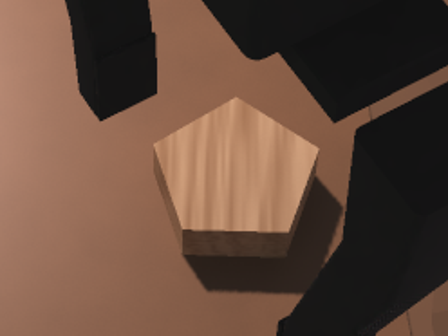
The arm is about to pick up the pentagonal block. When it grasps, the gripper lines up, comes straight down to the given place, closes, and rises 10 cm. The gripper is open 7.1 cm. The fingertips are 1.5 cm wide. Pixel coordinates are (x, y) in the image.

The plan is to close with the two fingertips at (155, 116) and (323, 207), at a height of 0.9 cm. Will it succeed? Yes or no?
Yes
